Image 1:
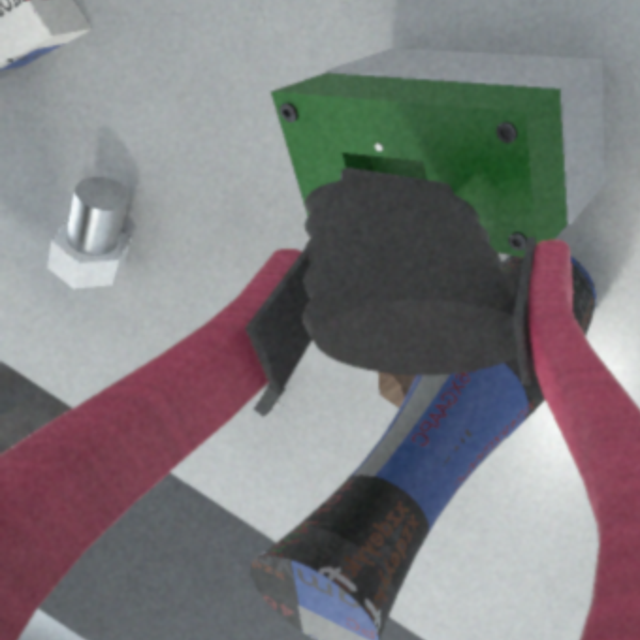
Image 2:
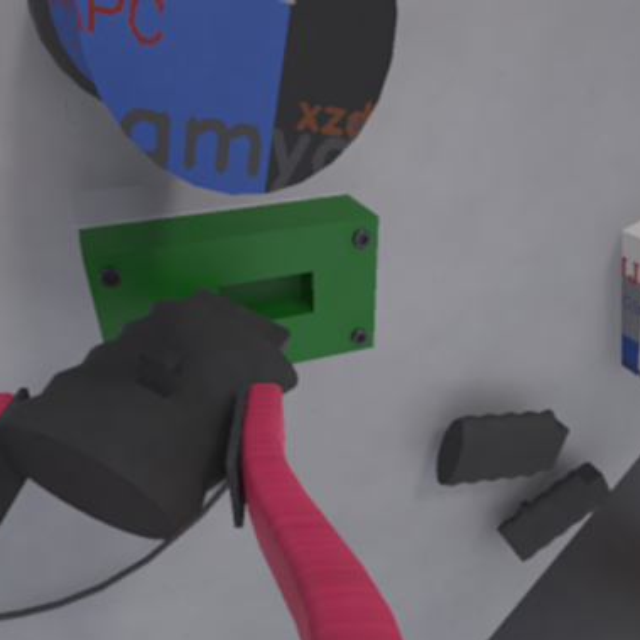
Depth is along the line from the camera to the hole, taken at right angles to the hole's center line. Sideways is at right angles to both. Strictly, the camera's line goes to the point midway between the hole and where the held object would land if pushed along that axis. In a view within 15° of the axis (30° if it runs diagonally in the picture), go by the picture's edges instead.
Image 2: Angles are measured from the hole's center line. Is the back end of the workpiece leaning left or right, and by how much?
Left, 41°

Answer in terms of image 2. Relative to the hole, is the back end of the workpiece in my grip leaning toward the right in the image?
No

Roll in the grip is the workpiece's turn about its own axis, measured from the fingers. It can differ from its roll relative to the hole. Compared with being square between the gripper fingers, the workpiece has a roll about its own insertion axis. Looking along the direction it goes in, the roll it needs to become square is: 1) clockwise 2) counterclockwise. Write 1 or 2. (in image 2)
2

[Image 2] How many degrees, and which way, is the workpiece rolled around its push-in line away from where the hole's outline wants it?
20° clockwise.

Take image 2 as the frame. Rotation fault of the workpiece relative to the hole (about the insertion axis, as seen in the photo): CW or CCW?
CW

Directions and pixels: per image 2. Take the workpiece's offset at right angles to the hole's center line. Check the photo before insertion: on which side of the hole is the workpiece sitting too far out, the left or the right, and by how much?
The left, 10.4 mm

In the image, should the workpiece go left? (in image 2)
No

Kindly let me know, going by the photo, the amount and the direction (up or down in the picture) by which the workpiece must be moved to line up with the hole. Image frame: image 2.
Up, 1.1 mm

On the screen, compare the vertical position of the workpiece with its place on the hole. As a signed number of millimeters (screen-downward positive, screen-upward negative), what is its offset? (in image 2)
+1.1 mm
